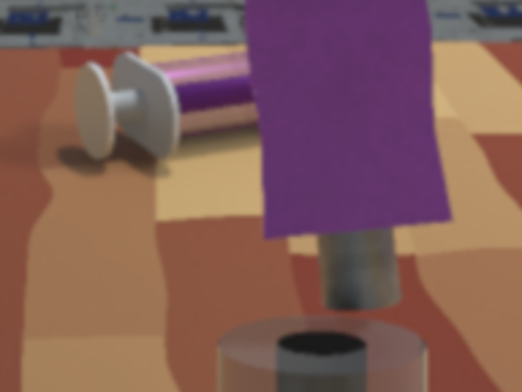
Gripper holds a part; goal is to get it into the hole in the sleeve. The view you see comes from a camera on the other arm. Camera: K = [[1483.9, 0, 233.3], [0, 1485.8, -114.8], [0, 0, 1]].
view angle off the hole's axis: 74.3°
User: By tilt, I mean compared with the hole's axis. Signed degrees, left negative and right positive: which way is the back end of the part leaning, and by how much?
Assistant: -5.7°
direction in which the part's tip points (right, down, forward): [0.09, 0.99, -0.13]
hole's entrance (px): [321, 342]
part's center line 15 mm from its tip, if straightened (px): [361, 128]
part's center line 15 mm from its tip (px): [344, 127]
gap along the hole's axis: 2 mm
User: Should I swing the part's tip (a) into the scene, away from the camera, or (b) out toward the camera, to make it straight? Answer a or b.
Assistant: a
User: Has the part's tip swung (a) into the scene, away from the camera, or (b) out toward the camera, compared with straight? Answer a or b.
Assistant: b
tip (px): [362, 304]
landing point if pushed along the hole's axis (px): [362, 323]
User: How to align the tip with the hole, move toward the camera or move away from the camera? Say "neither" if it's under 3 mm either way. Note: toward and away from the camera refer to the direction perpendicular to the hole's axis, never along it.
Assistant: toward
